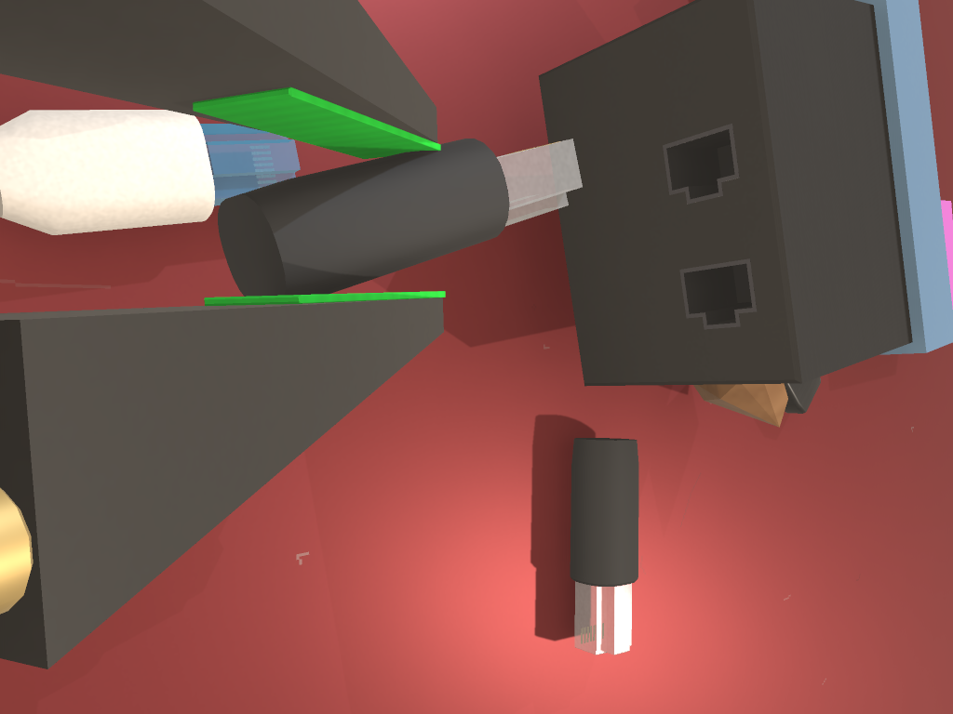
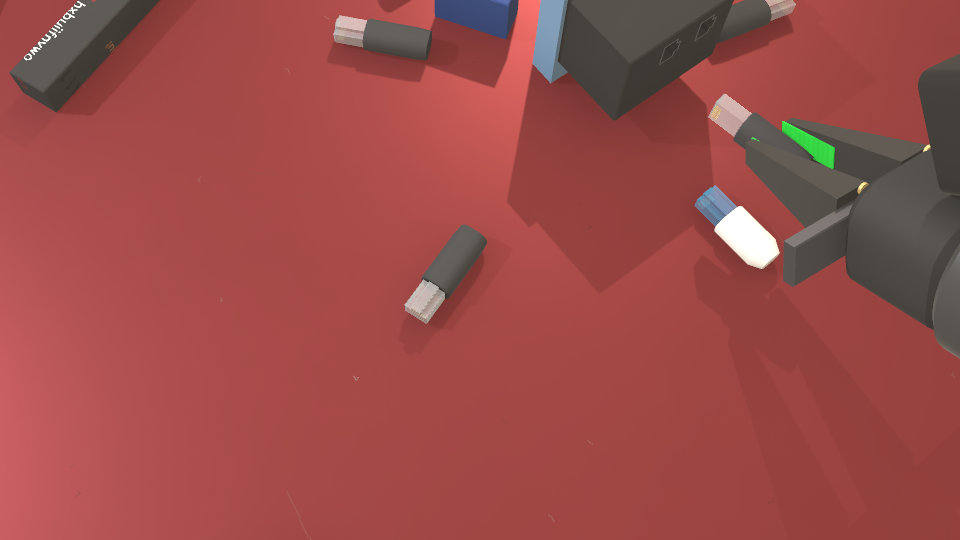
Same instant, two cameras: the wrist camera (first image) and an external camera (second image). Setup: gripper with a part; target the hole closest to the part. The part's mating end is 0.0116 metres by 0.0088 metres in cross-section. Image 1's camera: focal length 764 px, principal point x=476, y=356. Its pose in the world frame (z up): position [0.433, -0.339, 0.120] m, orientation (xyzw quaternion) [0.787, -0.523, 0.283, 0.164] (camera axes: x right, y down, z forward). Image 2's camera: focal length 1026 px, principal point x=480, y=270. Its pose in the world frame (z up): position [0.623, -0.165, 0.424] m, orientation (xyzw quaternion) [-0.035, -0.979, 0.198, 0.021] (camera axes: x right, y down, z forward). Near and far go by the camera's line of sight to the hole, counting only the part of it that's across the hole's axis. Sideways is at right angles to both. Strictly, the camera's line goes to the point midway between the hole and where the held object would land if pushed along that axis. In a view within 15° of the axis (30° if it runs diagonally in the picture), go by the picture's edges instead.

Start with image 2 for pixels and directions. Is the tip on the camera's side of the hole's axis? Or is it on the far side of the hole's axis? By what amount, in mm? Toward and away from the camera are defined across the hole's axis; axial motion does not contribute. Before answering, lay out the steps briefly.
Image 2: tip at x=716, y=105, hole at x=668, y=51
Image 1: tip at x=549, y=168, hole at x=699, y=160
Let g be the gap along the axis, d the offset away from image 2's camera, and s the offset to the right in image 2
s ≈ -1.5 mm
In image 2 it looks 31.2 mm out along the axis: 0.95 g + 0.32 d = 31.2
In image 1 it looks 0.7 mm across the axis (down is positive): 0.7 d + 0.71 s = 0.7
Solving: g = 32.0 mm, d = 2.5 mm
So: far side, 2.5 mm
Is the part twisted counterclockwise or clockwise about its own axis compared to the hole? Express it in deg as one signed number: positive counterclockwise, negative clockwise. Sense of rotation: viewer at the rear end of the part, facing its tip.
-5
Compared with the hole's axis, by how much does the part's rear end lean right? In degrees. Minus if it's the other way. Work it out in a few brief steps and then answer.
Tip at x=716, y=105
20 mm back along its center line: x=752, y=132
If it were straight, that would be at x=747, y=137
The difference has a component of 6.7 px right
At about 2.4 px/mm, that's 6.7 / 2.4 = 2.8 mm
Its rear end leans asin(2.8 / 20) = 8° that way, so its tip points left
So: +8
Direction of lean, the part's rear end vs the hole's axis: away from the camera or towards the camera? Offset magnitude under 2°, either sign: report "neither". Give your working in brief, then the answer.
Tip at x=716, y=105
20 mm back along its center line: x=752, y=132
If it were straight, that would be at x=747, y=137
The difference has a component of 1.1 px away from the camera
At about 0.51 px/mm, that's 1.1 / 0.51 = 2.2 mm
Its rear end leans asin(2.2 / 20) = 6° that way, so its tip points towards the camera
So: away
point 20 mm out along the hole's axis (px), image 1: x=620, y=162
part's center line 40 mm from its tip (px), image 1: x=305, y=237
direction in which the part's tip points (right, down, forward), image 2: [-0.74, -0.63, 0.23]
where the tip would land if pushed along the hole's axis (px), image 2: x=667, y=55
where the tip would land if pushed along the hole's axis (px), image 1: x=685, y=165
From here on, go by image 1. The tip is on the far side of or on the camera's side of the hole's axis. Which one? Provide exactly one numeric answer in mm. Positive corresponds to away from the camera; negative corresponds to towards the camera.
+2.8
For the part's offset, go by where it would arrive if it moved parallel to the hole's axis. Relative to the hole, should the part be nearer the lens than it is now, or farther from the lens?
Nearer
